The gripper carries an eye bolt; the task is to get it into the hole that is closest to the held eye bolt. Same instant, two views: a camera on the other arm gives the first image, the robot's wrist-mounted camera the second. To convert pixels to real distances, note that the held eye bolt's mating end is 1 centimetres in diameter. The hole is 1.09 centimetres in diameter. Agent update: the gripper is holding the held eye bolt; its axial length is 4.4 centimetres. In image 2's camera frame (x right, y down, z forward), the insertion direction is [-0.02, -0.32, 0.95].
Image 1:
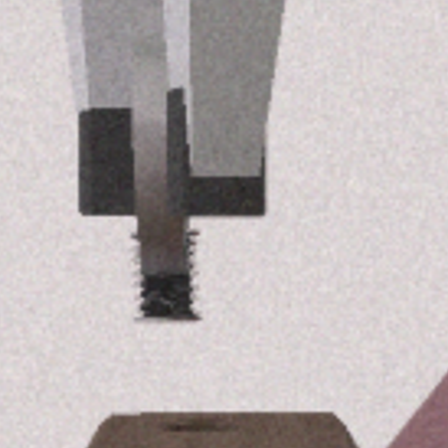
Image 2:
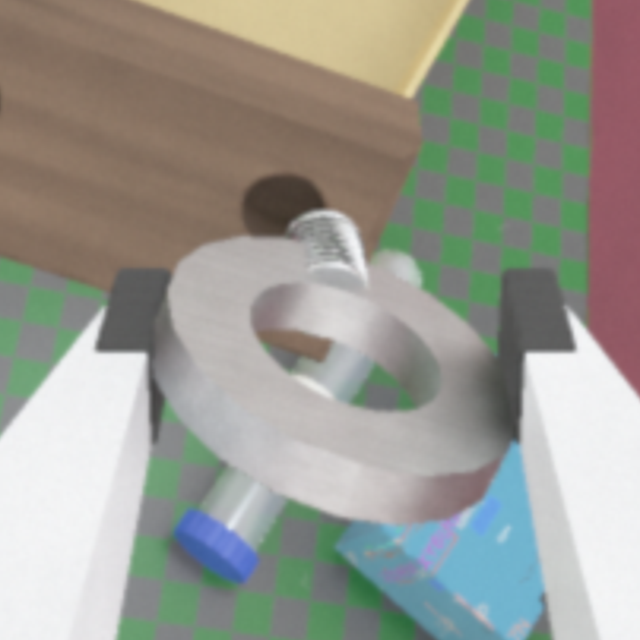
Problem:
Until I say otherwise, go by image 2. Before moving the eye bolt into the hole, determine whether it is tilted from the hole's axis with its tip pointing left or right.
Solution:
Left

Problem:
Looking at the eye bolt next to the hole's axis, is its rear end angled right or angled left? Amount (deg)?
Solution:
Right, 4 degrees

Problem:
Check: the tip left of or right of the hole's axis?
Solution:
Right

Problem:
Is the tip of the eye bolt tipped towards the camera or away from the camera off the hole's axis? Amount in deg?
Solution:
0 degrees

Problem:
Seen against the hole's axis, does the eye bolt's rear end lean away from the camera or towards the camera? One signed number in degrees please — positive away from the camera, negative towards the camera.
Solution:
0

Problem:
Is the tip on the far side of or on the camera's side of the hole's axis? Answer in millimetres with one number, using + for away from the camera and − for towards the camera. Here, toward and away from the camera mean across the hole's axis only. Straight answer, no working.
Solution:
-3.4

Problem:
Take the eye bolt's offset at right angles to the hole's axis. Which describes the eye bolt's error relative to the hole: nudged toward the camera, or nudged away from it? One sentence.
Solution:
It's nudged toward the camera.

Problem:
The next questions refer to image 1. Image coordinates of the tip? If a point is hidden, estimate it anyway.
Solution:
[167, 321]

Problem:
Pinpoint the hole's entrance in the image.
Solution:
[202, 425]

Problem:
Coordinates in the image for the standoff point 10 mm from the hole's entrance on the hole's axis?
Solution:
[201, 350]

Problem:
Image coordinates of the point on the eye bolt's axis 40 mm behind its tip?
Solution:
[160, 31]

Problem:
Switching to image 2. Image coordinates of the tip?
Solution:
[321, 245]

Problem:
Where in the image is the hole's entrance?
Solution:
[283, 214]

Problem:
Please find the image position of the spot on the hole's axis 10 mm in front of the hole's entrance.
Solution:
[280, 253]

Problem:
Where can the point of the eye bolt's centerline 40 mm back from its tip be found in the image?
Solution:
[346, 462]

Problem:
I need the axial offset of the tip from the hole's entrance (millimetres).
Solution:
13.5 mm

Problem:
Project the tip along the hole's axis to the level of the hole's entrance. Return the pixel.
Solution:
[323, 193]

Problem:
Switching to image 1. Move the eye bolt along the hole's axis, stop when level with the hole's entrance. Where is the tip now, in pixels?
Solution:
[167, 420]
